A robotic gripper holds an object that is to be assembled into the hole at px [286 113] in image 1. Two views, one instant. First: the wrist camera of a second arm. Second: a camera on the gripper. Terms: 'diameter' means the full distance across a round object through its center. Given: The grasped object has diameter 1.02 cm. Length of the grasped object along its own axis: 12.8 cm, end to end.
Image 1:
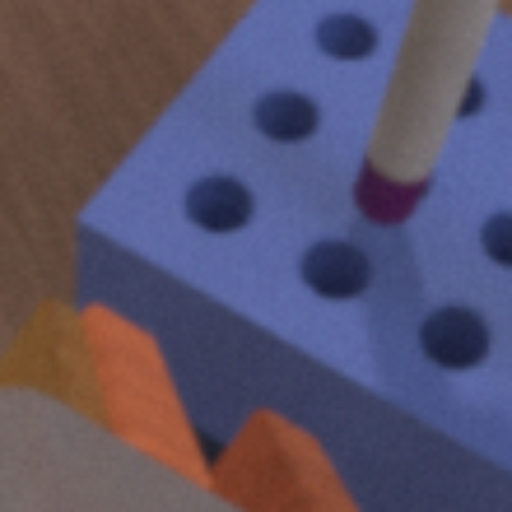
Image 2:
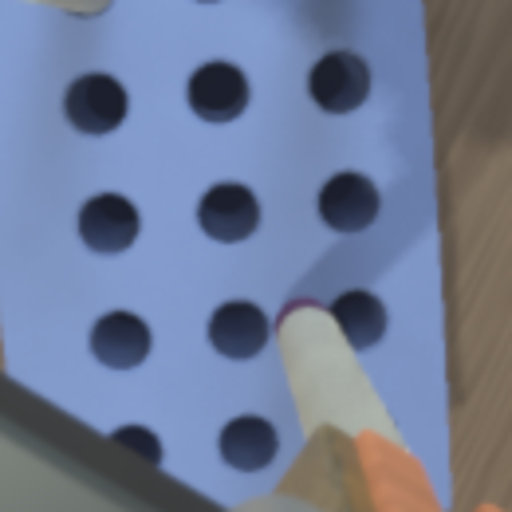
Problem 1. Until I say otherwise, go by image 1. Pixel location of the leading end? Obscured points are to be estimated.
(383, 200)

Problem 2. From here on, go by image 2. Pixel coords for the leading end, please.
(303, 325)

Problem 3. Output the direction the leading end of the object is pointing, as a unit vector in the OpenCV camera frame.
[-0.01, -0.17, 0.98]

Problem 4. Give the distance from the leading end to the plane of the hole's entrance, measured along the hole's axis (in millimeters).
7.0

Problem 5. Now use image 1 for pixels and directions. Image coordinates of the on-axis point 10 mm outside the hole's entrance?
(293, 73)

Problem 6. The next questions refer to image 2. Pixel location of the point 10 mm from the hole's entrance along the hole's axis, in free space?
(250, 462)

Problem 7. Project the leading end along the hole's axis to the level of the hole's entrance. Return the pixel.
(300, 317)

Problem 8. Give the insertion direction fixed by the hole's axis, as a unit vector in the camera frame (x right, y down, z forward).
[-0.01, -0.22, 0.98]

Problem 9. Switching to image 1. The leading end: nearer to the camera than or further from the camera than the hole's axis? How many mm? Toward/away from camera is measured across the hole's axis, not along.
17.6 mm nearer

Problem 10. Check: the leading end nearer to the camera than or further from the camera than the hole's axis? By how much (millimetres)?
17.6 mm nearer

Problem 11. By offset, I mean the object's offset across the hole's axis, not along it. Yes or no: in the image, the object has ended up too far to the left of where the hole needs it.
No

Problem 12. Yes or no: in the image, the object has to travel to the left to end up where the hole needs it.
Yes

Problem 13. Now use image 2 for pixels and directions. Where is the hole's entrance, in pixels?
(249, 445)

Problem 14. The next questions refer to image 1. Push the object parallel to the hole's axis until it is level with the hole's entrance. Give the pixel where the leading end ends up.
(376, 226)

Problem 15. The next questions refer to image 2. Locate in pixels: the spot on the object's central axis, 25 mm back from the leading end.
(315, 353)

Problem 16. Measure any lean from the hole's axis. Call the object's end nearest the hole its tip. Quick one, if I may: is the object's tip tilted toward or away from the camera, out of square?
Away

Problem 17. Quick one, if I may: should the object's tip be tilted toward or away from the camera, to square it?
Toward
